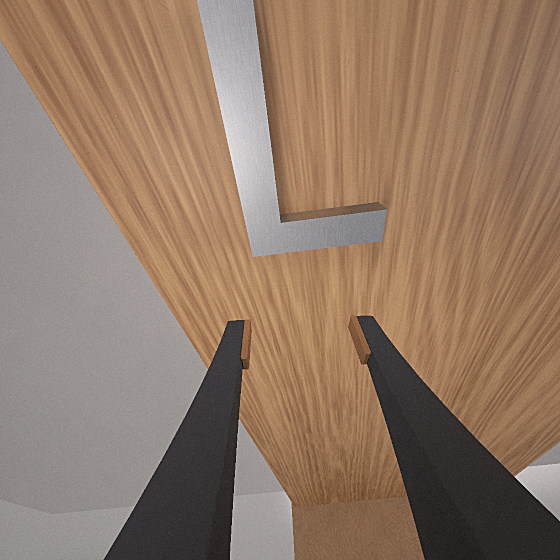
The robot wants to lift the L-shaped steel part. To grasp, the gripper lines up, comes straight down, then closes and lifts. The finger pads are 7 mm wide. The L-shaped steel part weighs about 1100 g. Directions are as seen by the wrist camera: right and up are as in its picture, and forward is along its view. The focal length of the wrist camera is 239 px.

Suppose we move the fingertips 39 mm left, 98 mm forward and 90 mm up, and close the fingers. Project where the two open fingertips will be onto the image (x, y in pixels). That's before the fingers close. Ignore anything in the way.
(218, 191) and (267, 190)

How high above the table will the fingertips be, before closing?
8 mm

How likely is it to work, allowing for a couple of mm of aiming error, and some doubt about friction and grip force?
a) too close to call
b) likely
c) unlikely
c
